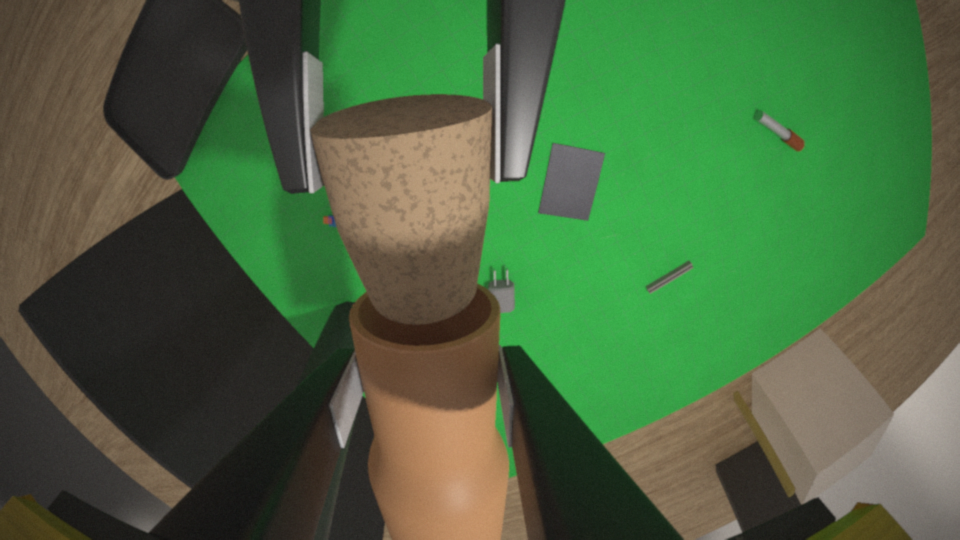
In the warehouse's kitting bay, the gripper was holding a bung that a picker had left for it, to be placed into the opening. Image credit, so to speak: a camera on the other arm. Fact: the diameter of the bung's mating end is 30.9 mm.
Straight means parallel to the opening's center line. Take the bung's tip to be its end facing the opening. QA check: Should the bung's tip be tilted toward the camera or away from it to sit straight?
The tip should be tilted 11° toward the camera.
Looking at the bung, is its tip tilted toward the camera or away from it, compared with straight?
away
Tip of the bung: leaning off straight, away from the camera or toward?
Away
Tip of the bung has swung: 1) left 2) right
2
